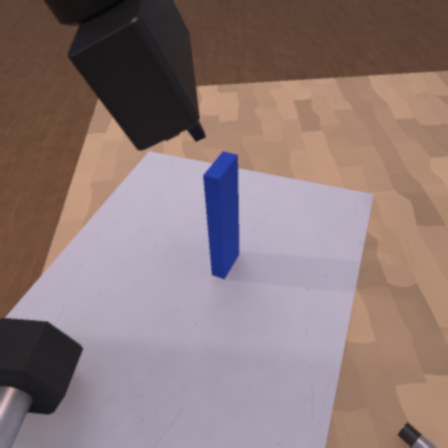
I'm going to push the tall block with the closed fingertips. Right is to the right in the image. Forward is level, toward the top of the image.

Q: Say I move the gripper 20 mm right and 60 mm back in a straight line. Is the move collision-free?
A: No.
